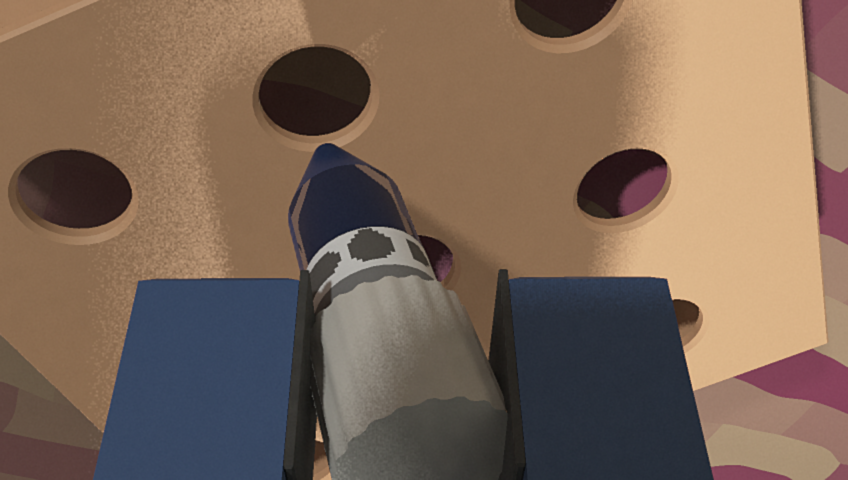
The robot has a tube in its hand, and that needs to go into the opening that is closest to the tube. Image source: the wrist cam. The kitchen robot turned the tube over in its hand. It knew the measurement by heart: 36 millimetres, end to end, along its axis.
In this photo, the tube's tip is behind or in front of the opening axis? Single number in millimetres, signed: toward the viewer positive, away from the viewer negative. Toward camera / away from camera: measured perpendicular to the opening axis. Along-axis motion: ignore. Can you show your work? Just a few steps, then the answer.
Tip at [326, 154], opening at [316, 100]
Gap along the axis ≈ 8.2 mm
Pushed straight in, it lands at [318, 105]
Its miss has a component of 6.0 px away from the viewer
Scale that way ≈ 8.53 px/mm
Offset = 6.0 / 8.53 = 0.7 mm
Answer: -0.7
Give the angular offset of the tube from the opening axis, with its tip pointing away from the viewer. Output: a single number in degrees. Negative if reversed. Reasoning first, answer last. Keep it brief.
If it were straight, the tube would be seen about 36° from end-on
It's seen about 36° from end-on
Its back end leans 36 - 36 = 0°
Answer: 0
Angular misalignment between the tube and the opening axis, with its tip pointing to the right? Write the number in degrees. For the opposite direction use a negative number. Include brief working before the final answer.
Tip at [326, 154]
30 mm back along its center line: [404, 393]
If it were straight, that would be at [368, 405]
The difference has a component of 37.6 px to the right
At about 14.3 px/mm, that's 37.6 / 14.3 = 2.6 mm
Its back end leans asin(2.6 / 30) = 5° that way, so its tip points to the left
Answer: -5
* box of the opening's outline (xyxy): [258, 49, 373, 146]
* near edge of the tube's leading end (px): [325, 143]
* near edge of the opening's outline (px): [308, 50]
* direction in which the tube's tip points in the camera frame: [-0.26, -0.62, 0.74]
